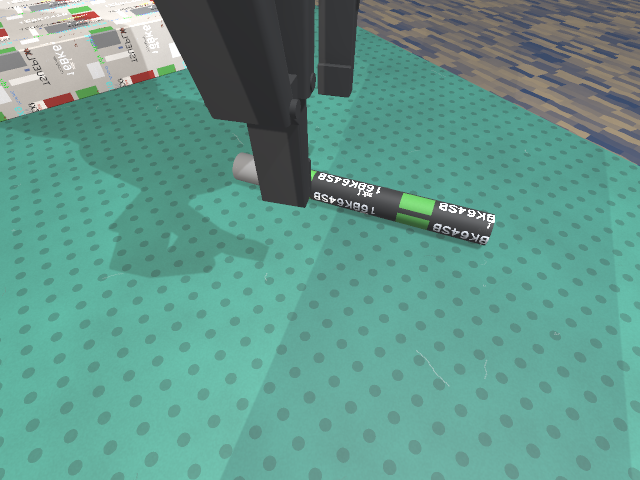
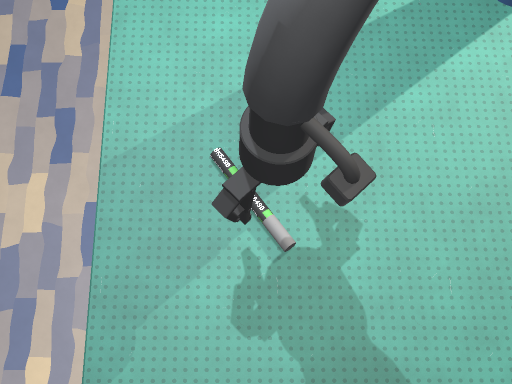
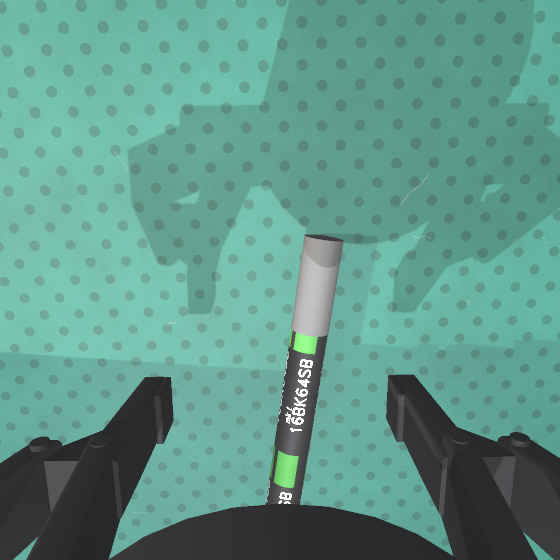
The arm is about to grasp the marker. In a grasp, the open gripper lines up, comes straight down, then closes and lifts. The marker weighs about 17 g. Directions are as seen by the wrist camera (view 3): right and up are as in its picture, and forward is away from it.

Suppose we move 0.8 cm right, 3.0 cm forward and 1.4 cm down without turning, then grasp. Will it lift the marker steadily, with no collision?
No

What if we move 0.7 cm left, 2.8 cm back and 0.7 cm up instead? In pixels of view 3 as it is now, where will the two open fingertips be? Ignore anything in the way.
(127, 400) and (385, 398)
